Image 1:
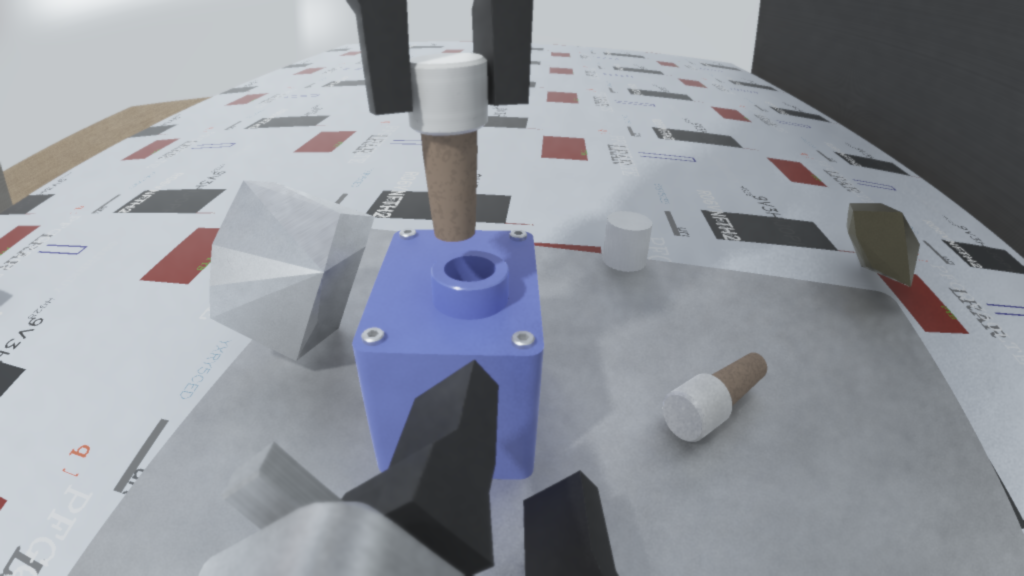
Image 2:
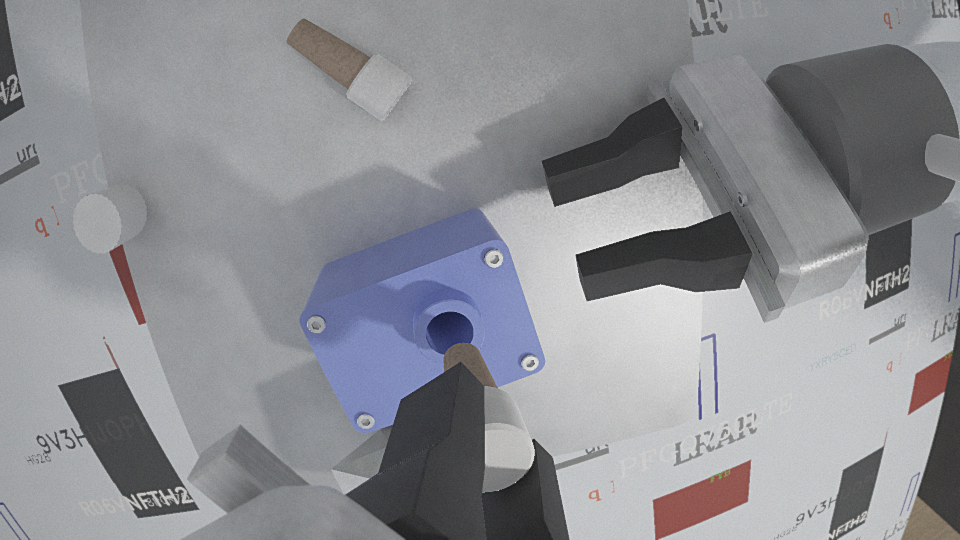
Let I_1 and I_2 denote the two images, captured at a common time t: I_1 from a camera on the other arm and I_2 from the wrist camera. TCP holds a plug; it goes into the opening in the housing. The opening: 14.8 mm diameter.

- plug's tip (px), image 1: [454, 232]
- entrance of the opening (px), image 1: [469, 268]
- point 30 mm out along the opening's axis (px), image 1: [468, 167]
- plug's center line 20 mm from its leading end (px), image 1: [450, 162]
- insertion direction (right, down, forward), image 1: [-0.03, 0.85, 0.53]
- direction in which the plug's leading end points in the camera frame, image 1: [0.01, 0.84, 0.54]
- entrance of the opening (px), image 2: [449, 333]
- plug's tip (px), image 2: [462, 359]
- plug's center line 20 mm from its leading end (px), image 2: [472, 396]
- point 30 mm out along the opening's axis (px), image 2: [460, 381]
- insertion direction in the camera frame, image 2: [-0.14, -0.30, 0.94]
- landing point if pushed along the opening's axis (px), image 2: [458, 342]
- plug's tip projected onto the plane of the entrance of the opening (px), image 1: [456, 270]
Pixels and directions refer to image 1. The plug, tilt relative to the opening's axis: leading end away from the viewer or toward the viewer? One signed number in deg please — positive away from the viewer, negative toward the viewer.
+0.5
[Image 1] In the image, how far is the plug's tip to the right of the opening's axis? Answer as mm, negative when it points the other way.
-4
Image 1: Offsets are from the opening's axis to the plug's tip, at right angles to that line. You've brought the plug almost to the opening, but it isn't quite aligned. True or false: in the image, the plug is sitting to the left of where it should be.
True
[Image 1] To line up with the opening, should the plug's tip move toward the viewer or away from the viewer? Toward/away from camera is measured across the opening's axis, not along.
away
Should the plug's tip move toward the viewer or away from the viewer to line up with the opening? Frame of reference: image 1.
away
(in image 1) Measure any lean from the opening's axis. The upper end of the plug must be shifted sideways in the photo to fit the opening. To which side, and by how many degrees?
Right, 1.9°
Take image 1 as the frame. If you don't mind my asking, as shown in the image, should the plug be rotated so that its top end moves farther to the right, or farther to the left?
Its top end should move 1.9° farther to the right.
